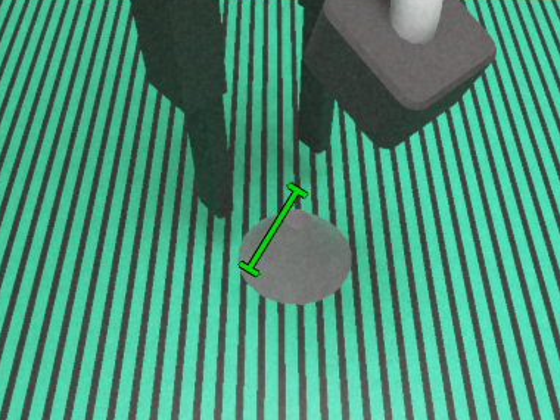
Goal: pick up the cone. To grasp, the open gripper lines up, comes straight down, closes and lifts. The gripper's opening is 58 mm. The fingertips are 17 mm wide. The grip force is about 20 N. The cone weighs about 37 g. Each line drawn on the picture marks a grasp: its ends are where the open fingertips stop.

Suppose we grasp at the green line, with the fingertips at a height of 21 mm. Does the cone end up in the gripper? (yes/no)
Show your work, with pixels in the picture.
Open fingertips: (248, 269) and (297, 190)
Way in: clear.
The fingers overlap it by 11 mm from their tips.
They meet a corner or a slope.
That's too steep for friction to hold.
Answer: no
